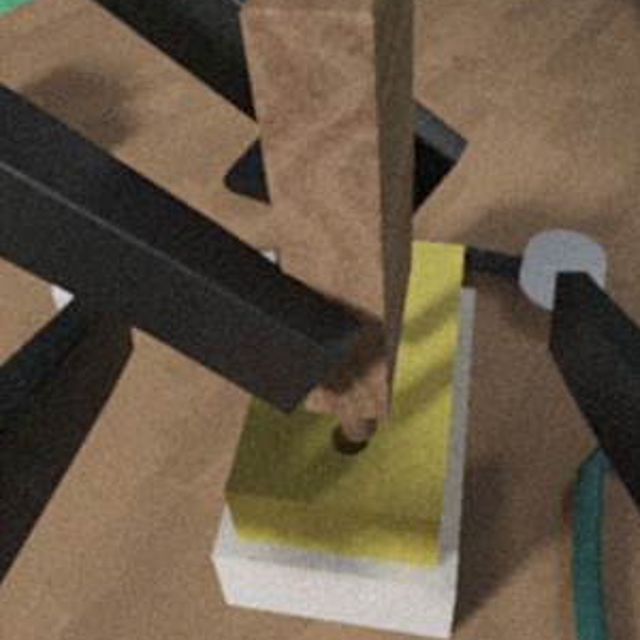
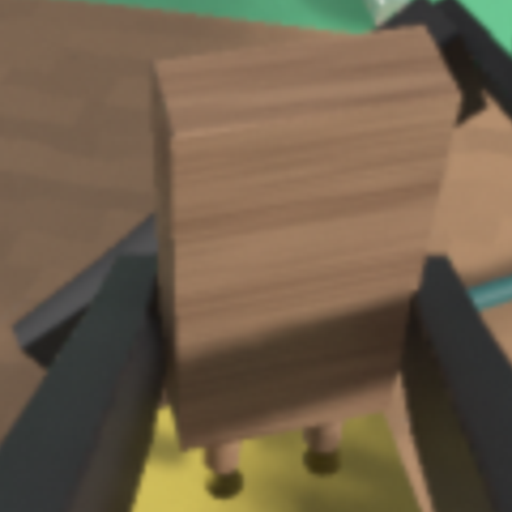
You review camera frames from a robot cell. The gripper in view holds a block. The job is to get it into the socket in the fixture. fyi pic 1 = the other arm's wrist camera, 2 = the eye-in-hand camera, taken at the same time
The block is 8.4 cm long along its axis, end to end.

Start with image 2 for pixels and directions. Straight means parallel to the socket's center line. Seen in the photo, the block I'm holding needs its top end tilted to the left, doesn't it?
Yes
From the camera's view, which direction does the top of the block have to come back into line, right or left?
Left
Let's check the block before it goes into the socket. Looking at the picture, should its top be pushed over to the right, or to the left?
Left
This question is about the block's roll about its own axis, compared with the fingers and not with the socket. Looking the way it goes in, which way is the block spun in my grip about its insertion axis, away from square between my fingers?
Counterclockwise
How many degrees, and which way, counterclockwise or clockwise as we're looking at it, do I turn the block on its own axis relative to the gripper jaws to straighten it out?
15 degrees clockwise
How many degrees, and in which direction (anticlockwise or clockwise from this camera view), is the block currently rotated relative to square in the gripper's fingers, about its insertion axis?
15°, anticlockwise
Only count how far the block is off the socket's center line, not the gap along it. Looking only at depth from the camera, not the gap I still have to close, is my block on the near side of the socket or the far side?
It's on the far side.
